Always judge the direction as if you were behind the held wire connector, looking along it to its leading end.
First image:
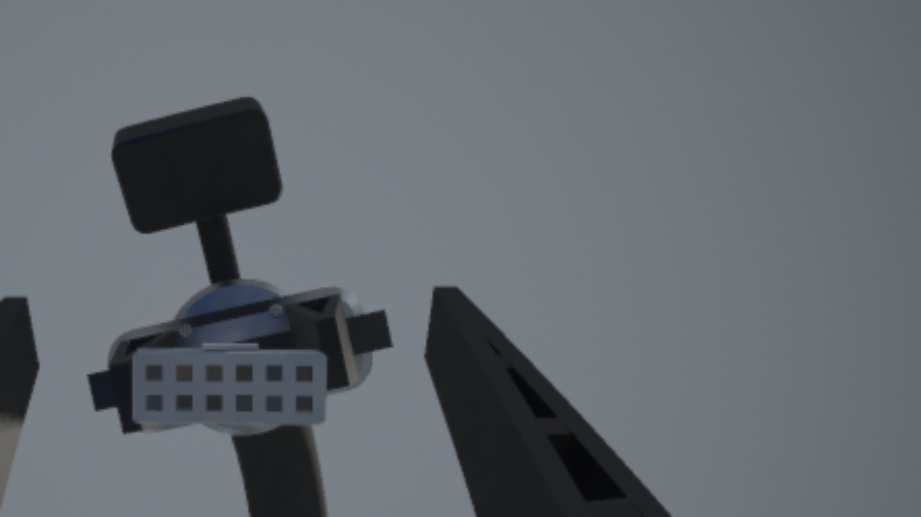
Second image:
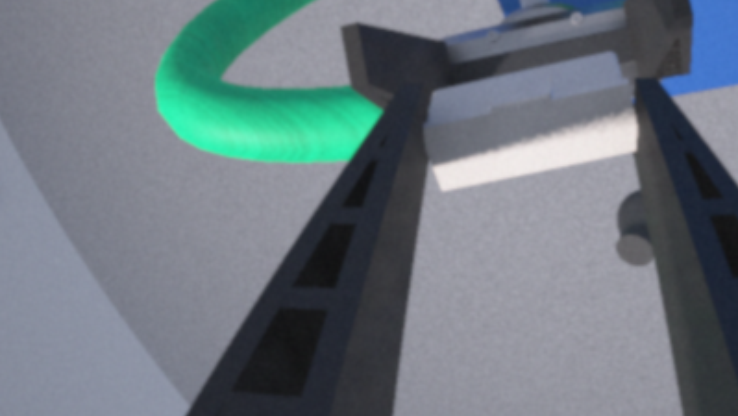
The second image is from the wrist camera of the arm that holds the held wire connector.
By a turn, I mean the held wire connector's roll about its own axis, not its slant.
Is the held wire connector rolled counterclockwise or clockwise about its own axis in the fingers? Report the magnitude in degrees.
Counterclockwise, 13 degrees
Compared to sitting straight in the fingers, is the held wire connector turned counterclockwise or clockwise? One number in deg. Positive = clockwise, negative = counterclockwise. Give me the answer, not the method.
-13
